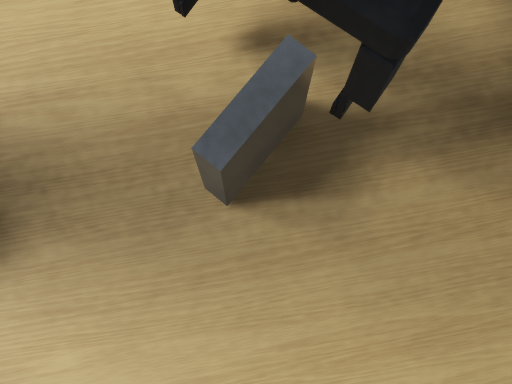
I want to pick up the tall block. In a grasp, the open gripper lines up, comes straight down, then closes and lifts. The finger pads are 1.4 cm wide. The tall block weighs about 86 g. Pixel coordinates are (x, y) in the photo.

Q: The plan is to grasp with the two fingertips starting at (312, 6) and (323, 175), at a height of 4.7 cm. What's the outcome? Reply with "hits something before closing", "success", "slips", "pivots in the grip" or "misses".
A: slips
